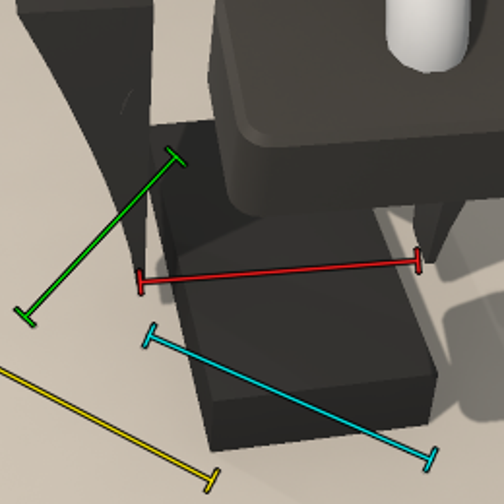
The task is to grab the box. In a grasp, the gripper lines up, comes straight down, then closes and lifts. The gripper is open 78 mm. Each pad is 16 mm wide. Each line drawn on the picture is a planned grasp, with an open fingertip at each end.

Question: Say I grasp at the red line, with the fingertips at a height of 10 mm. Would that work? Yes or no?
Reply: Yes
